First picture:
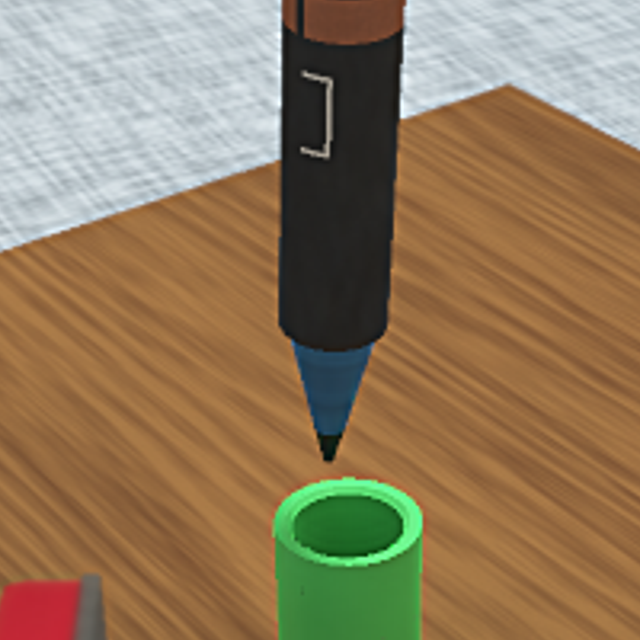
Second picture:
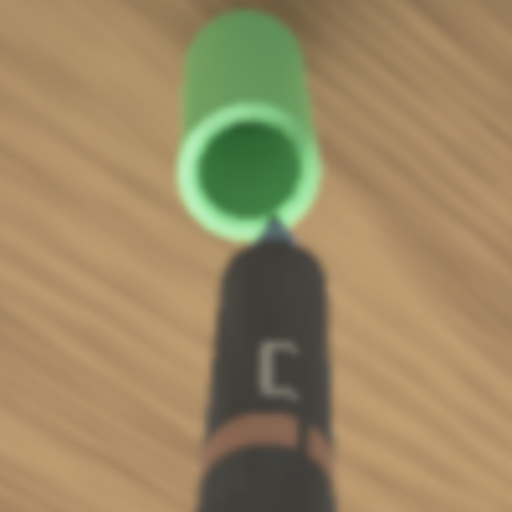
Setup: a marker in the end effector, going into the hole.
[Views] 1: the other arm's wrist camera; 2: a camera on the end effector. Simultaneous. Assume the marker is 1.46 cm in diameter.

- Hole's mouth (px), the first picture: (348, 521)
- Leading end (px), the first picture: (328, 459)
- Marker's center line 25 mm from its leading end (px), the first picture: (333, 307)
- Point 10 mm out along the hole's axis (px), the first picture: (347, 461)
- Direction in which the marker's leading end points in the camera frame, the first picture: [-0.03, 0.76, 0.65]
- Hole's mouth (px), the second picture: (249, 173)
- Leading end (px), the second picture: (275, 218)
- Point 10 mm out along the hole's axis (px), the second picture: (251, 203)
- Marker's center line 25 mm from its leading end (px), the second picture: (273, 297)
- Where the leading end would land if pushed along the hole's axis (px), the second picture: (274, 196)
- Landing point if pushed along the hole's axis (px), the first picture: (329, 503)

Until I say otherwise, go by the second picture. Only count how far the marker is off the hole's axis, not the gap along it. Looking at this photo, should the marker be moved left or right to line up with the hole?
It should be moved left.

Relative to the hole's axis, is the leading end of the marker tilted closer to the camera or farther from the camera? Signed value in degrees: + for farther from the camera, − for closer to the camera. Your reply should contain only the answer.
2.6

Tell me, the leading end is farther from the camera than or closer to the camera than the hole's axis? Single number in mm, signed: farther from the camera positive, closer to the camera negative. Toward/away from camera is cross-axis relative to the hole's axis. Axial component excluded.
3.9

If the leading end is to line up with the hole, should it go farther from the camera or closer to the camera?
Closer

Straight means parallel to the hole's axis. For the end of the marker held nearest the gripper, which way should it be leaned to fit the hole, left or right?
right

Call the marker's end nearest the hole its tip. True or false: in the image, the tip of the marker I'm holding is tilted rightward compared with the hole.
True

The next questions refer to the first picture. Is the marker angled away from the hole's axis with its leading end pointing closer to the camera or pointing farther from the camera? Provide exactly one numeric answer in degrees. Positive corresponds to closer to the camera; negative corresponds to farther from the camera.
-3.1

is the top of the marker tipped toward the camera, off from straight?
yes
